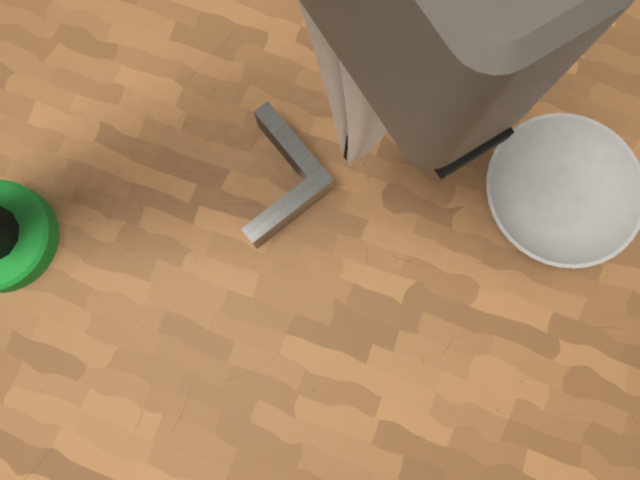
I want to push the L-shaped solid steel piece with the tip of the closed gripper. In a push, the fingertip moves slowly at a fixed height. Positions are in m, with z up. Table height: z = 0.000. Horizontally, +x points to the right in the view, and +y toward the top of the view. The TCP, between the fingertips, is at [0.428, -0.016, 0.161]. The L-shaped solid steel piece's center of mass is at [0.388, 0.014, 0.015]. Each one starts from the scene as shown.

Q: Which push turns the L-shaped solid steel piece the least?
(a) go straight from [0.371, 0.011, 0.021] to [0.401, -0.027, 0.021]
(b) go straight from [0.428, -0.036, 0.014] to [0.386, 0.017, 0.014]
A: (b)

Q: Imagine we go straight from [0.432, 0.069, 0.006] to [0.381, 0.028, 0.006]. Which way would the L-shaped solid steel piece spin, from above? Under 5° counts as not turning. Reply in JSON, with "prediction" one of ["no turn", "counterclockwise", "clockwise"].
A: {"prediction": "counterclockwise"}

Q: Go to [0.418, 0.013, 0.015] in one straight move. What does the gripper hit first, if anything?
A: The L-shaped solid steel piece

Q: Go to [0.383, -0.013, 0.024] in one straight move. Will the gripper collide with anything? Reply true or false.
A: true

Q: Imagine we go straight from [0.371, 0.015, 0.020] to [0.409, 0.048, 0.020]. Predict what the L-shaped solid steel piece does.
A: It slides, and turns clockwise by about 15° (seen from above).

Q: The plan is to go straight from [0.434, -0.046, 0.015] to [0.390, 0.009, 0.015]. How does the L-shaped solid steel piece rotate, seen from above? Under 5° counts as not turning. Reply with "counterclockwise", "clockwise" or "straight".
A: straight
